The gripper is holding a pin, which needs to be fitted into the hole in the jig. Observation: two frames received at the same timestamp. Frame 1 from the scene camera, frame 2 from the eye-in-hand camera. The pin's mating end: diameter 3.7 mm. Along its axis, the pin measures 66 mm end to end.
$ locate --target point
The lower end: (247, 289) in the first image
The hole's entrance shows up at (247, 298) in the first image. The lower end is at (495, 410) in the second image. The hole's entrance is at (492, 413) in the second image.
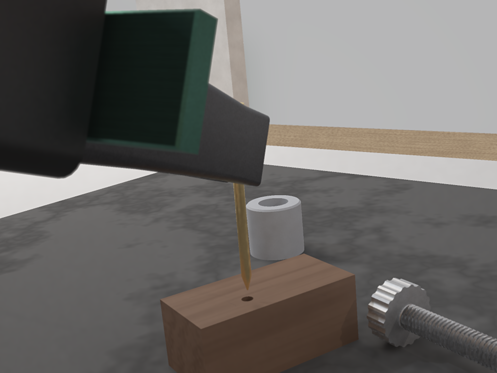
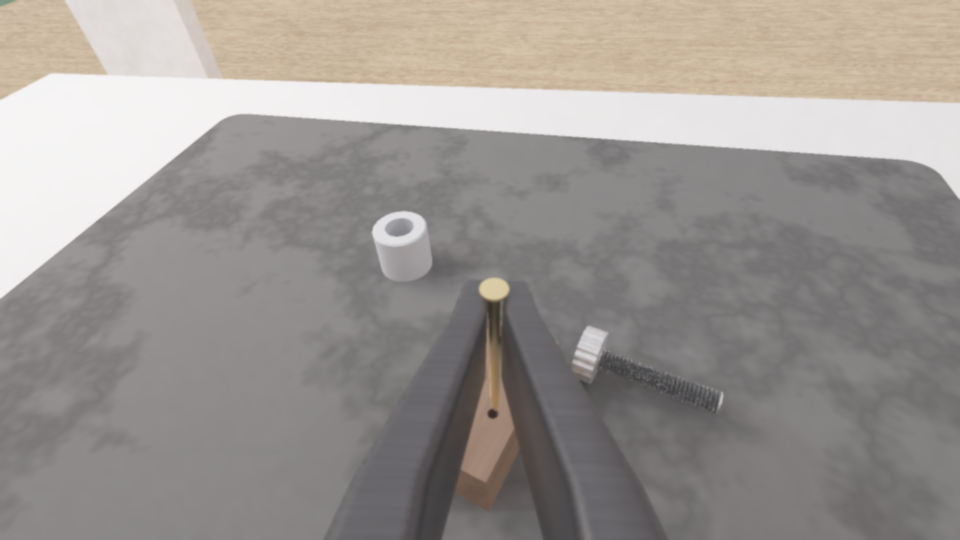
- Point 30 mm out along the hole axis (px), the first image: (239, 218)
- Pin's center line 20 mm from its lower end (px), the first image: (243, 236)
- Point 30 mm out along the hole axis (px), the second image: (490, 367)
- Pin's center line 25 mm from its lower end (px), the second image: (495, 372)
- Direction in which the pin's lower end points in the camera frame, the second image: [0.03, 0.71, 0.71]
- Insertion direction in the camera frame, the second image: [0.05, 0.72, 0.70]
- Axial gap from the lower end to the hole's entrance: 4.1 mm
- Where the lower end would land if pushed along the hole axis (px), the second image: (495, 416)
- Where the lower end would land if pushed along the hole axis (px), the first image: (248, 300)

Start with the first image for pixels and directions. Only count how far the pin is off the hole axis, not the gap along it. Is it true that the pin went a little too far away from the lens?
No

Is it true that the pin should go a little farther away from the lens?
Yes

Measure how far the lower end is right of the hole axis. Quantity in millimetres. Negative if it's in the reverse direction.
0.4

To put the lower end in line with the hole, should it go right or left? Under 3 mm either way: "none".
none

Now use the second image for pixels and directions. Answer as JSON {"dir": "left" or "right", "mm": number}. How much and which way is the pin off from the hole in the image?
{"dir": "right", "mm": 1.1}

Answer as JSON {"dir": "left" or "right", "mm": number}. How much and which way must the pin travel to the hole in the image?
{"dir": "left", "mm": 1.1}
